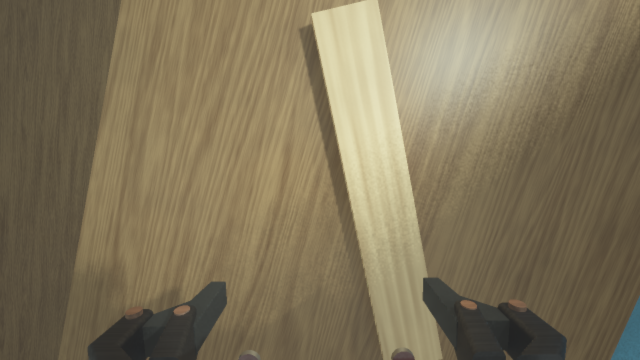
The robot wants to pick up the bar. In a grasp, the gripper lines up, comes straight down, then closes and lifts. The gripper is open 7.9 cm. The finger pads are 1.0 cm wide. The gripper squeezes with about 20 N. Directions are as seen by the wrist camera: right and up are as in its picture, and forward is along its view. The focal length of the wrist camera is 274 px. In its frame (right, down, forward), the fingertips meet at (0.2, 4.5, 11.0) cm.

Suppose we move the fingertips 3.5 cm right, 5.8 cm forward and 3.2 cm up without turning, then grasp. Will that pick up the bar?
Yes.

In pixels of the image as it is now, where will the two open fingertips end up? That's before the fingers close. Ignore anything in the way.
(316, 201) and (445, 198)

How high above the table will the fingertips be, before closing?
0.7 cm
